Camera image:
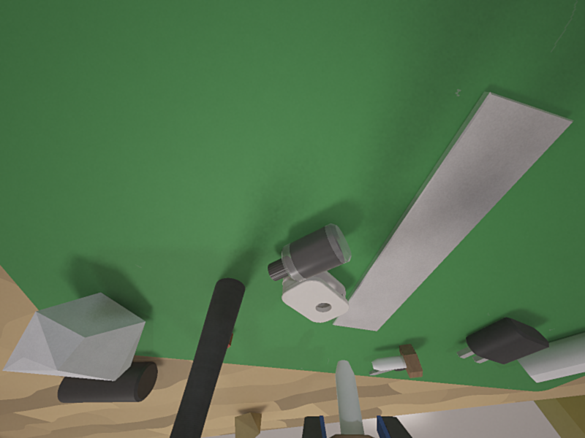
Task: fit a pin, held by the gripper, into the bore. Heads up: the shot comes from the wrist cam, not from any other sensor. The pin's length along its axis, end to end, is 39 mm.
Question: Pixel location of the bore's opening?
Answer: [323, 307]
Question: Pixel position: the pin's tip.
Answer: [343, 362]
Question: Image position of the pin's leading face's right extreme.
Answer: [348, 362]
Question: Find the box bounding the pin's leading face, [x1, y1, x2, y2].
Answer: [337, 360, 348, 365]
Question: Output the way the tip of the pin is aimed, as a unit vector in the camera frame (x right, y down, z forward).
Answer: [0.06, -0.54, 0.84]
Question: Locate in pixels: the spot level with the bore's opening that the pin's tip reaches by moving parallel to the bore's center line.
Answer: [333, 304]
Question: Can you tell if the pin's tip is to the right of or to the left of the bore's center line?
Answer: right
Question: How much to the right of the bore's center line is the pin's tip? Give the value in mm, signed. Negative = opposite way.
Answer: 6
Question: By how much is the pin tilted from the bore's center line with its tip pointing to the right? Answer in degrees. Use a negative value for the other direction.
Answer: 3
